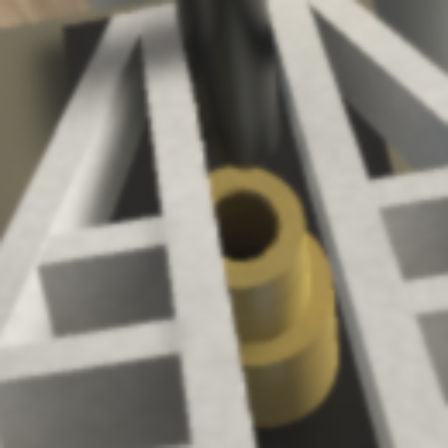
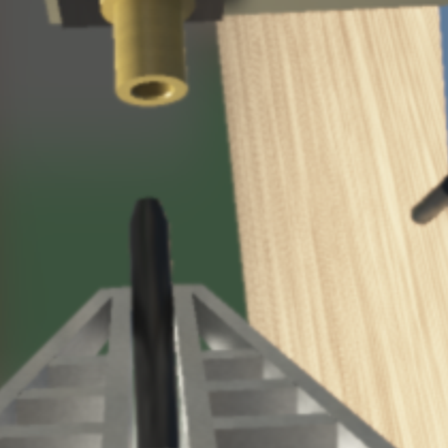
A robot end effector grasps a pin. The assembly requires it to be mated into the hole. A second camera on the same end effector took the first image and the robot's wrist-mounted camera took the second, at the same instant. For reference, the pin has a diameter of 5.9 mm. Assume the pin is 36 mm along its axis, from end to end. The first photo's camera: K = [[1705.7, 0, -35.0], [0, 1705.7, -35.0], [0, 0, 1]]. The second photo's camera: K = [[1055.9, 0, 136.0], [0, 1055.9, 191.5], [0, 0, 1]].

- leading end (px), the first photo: [244, 148]
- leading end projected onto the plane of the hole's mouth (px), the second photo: [142, 87]
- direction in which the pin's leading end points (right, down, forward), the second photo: [-0.04, -0.94, 0.33]
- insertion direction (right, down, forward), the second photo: [-0.04, -0.94, 0.33]
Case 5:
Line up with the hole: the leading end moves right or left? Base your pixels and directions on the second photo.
right
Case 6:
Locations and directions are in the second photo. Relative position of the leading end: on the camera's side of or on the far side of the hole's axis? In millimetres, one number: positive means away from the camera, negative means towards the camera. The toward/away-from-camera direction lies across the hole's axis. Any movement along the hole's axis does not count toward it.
-1.6
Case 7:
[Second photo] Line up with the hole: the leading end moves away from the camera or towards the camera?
away
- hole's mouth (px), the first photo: [239, 225]
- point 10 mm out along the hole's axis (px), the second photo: [154, 151]
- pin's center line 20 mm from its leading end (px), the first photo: [223, 19]
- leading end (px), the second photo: [147, 201]
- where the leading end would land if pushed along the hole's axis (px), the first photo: [258, 240]
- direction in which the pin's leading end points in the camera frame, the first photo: [0.20, 0.51, 0.84]
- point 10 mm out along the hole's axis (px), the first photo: [230, 177]
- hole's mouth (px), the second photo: [152, 91]
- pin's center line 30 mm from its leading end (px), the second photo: [157, 408]
